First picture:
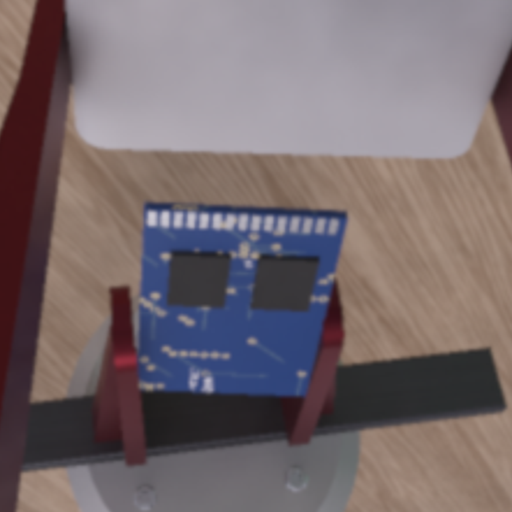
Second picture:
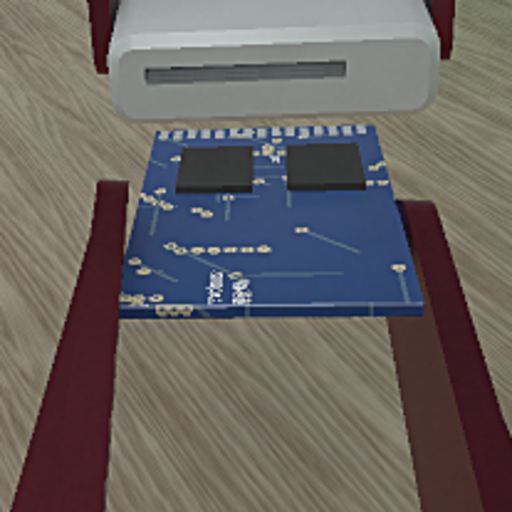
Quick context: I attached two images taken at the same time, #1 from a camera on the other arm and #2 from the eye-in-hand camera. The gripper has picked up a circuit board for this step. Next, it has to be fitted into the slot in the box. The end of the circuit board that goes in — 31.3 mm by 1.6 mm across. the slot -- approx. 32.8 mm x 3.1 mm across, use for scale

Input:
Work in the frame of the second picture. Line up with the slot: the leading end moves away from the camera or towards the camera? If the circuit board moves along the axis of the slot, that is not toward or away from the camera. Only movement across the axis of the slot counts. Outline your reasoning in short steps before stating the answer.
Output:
The second picture: leading end at [264, 132], slot at [245, 73]
The first picture: leading end at [246, 209], slot at [239, 117]
Let g be the gap along the axis, d the offset away from the second picture's camera, and s the offset to the right in the second picture
s ≈ 2.5 mm
In the second picture it looks 8.7 mm out along the axis: 0.42 g + 0.91 d - 0.01 s = 8.7
In the first picture it looks 13.7 mm out along the axis: 0.56 g - 0.82 d - 0.09 s = 13.7
Solving: g = 23.2 mm, d = -1.1 mm
So: Away
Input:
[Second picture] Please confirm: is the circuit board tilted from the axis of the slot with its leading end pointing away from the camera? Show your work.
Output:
Leading end at [264, 132]
50 mm back along its center line: [265, 297]
If it were straight, that would be at [277, 352]
The difference has a component of 52.8 px towards the camera
At about 7.65 px/mm, that's 52.8 / 7.65 = 6.9 mm
Its tail end leans asin(6.9 / 50) = 8° that way, so its leading end points away from the camera
So: Yes
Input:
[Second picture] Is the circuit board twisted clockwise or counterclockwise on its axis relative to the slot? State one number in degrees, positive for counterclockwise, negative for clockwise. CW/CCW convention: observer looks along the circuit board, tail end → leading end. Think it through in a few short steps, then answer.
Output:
Across its leading end, its midline runs from [156, 135] to [374, 129]
Matched to the slot, that would run from [156, 135] to [374, 129]
So it's rolled about 0°
So: 0
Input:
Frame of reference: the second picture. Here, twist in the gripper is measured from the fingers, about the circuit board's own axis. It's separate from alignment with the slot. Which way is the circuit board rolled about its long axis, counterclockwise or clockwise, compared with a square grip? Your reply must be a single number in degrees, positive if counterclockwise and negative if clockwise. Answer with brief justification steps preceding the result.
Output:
Across its leading end, its midline runs from [156, 135] to [374, 129]
Square in the fingers, that would run from [156, 122] to [373, 142]
So it's rolled about 7° counterclockwise
So: 7
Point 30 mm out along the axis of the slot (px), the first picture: [227, 224]
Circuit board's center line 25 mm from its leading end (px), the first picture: [232, 302]
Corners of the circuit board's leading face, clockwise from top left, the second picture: [156, 130], [374, 124], [374, 134], [156, 140]
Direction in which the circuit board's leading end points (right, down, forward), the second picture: [0.10, -0.35, 0.93]
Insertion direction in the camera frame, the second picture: [0.07, -0.48, 0.88]
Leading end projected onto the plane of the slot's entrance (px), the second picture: [260, 66]
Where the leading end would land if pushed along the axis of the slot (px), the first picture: [258, 124]
